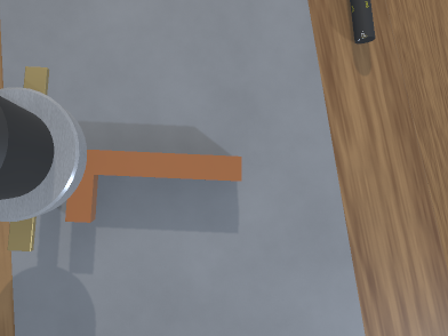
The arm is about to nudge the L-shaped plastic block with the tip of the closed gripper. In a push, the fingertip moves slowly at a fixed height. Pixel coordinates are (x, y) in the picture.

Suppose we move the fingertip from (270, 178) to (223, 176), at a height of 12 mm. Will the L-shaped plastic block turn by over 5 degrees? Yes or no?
No
